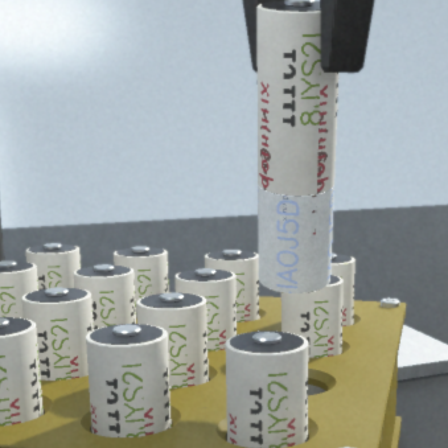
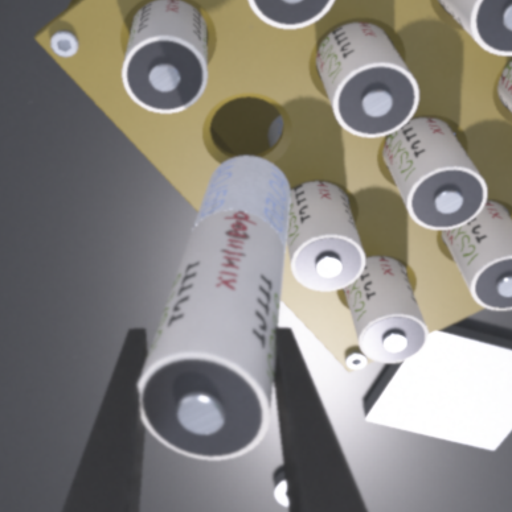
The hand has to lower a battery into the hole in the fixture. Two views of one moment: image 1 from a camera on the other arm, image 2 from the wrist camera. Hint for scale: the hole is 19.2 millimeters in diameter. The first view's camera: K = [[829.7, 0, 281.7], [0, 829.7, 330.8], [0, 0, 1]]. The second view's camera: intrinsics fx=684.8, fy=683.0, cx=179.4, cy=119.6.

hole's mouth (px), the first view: x=292, y=381
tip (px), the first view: x=294, y=279
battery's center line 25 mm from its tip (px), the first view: x=296, y=183
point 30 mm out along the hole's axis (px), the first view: x=292, y=269
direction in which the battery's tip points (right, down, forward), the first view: [-0.01, 0.88, 0.48]
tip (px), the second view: x=248, y=193
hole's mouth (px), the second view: x=247, y=133
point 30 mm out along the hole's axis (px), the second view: x=255, y=201
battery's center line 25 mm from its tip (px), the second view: x=235, y=252
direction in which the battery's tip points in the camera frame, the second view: [0.19, -0.35, 0.92]
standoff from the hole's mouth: 27.9 mm
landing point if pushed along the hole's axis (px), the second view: x=241, y=130
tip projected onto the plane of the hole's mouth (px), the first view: x=294, y=383

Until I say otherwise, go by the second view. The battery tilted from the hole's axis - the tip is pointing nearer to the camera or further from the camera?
further

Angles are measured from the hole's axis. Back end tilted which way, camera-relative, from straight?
Toward the camera.

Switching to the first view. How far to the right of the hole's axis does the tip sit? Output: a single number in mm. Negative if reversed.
0.4
